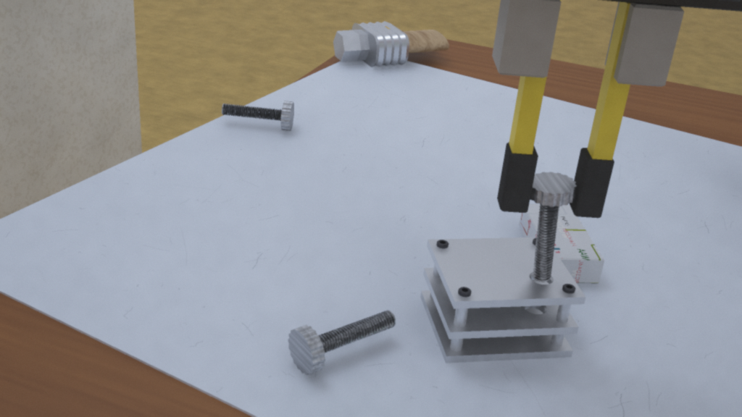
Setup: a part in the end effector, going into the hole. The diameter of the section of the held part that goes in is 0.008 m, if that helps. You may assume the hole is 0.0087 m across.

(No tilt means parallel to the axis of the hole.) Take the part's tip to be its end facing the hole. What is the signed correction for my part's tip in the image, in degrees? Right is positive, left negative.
-4°

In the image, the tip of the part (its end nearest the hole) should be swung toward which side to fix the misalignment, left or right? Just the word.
left

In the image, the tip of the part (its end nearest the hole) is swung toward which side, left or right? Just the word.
right

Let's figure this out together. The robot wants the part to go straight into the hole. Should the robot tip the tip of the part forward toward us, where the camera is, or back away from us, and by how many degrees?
Forward toward us, 2 degrees.

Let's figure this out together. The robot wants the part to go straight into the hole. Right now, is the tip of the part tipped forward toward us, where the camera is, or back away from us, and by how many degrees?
Back away from us, 2 degrees.
